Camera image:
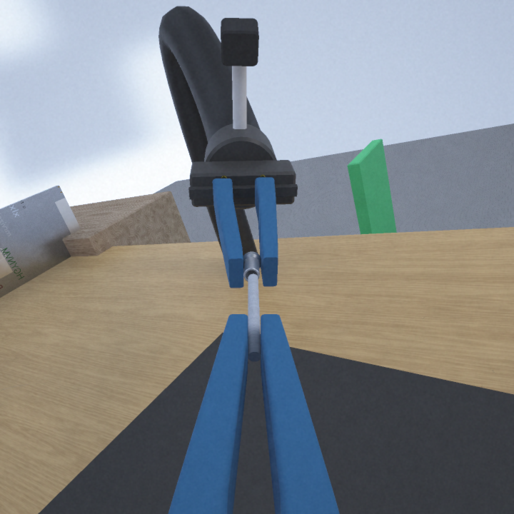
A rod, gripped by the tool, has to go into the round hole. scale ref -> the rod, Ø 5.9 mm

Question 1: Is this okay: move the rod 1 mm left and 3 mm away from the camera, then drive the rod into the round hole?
Not yet. Tilt the rod's tail end 6.3 deg towards the camera, pivoting on its leading end. Then make that move, and guide it straight in.
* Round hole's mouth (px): (251, 275)
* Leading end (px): (253, 278)
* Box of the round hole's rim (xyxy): [245, 270, 257, 280]
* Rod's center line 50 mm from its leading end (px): (254, 335)
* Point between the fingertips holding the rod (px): (254, 334)
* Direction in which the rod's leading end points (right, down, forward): [-0.02, -0.50, 0.87]
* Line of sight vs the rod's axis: 32.9 deg
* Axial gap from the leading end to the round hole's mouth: 10 mm
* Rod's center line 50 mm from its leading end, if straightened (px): (252, 326)
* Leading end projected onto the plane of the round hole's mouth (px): (253, 270)
